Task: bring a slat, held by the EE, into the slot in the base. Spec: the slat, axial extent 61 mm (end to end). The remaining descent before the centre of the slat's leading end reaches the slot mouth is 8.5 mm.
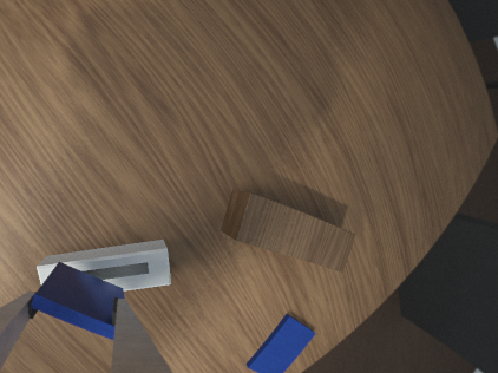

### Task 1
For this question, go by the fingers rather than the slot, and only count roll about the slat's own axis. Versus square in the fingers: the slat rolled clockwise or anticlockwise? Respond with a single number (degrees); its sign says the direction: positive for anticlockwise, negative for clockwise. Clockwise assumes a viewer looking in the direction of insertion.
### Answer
-20

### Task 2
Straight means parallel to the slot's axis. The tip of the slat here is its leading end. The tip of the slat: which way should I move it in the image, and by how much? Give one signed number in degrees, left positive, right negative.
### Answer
-3°

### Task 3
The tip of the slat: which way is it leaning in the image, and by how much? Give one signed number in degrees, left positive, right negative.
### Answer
3°

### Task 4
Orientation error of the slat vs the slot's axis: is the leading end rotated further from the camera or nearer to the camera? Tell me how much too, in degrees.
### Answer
Further, 6°

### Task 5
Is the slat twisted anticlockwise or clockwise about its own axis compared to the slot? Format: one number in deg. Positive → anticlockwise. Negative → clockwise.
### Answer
-33

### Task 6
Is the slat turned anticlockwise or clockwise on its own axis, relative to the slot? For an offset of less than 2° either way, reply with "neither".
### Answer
Clockwise

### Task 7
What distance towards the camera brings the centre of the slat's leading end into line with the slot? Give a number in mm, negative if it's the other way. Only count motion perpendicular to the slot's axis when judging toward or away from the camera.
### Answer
5.9

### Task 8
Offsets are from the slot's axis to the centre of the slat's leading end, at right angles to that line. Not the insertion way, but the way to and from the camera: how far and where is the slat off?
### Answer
5.9 mm too far from the camera
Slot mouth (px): (114, 272)
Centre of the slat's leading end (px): (89, 279)
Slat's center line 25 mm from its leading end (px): (86, 292)
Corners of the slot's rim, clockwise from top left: (79, 271), (147, 262), (149, 273), (81, 282)
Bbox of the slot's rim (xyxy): [79, 262, 149, 282]
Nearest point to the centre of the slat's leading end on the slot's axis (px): (113, 277)
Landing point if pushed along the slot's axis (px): (91, 275)
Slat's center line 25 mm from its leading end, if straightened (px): (83, 296)
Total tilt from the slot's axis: 6°
